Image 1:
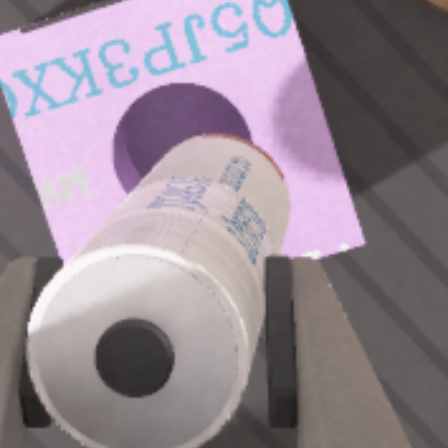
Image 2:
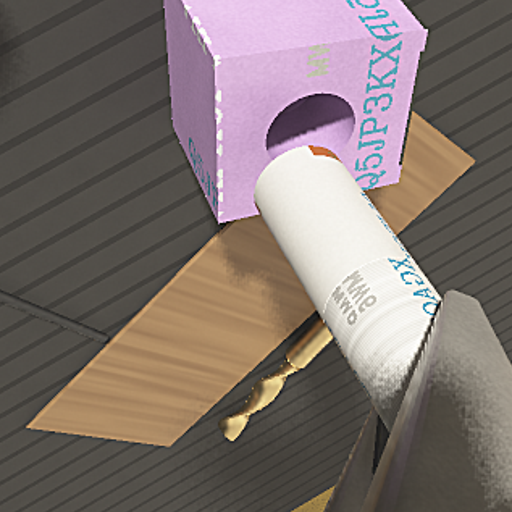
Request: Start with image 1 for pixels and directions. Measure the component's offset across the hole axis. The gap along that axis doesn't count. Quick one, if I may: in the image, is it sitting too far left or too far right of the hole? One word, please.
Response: right

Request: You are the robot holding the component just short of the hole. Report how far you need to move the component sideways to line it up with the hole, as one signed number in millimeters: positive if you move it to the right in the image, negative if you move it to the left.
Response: -5.1 mm

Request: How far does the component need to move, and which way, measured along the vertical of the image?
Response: 5.1 mm toward the top

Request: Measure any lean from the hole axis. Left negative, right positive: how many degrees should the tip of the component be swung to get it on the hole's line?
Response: -4°
